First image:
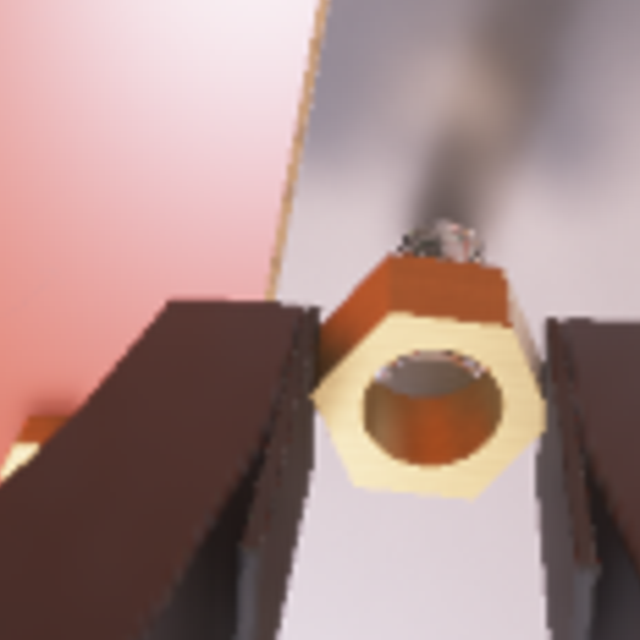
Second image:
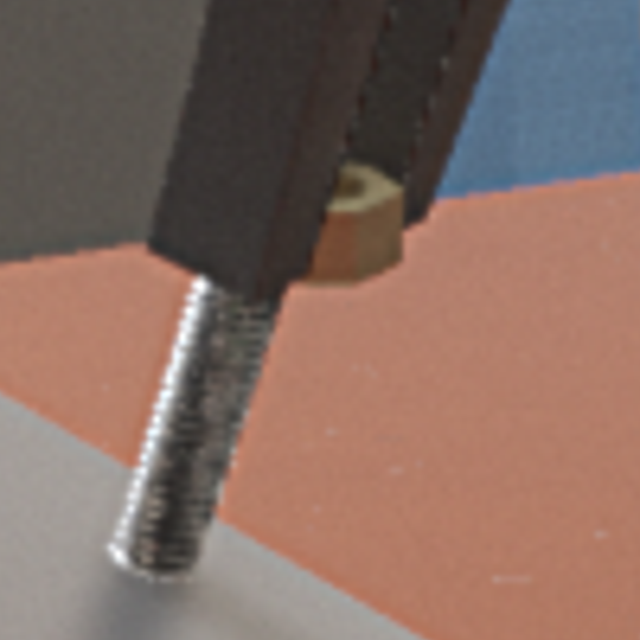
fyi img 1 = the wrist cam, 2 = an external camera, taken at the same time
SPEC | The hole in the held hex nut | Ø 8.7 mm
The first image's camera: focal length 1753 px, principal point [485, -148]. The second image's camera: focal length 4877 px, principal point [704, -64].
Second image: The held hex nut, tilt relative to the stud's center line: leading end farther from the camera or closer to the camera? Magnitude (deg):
2° closer

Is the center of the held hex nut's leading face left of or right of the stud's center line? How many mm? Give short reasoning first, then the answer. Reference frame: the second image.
Leading end at [314, 262], stud at [251, 258]
Gap along the axis ≈ 2.0 mm
Pushed straight on, it lands at [307, 283]
Its miss has a component of 61.5 px right
Scale that way ≈ 11.76 px/mm
Offset = 61.5 / 11.76 = 5.2 mm
Answer: 5.2 mm right

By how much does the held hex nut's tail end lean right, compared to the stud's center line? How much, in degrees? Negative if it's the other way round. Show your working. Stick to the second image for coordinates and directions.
Leading end at [314, 262]
10 mm back along its center line: [318, 150]
If it were straight, that would be at [348, 157]
The difference has a component of 31.4 px left
At about 11.87 px/mm, that's 31.4 / 11.87 = 2.6 mm
Its tail end leans asin(2.6 / 10) = 15° that way, so its leading end points right
Answer: -15

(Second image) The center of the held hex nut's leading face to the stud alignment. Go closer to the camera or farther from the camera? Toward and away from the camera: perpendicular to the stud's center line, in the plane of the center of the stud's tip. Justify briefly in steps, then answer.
The second image: leading end at [314, 262], stud at [251, 258]
The first image: leading end at [428, 341], stud at [432, 410]
Let g be the gap along the axis, d the offset away from the second image's camera, and s the offset to the right in the second image
s ≈ 5.2 mm
In the second image it looks 1.3 mm out along the axis: 0.93 g + 0.37 d = 1.3
In the first image it looks -0.4 mm across the axis (right is positive): -0.93 d - 0.36 s = -0.4
Solving: g = 2.0 mm, d = -1.6 mm
Answer: farther
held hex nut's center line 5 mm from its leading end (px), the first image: [431, 390]
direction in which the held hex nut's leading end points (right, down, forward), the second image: [-0.05, 0.96, 0.26]
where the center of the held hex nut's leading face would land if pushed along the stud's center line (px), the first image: [429, 330]
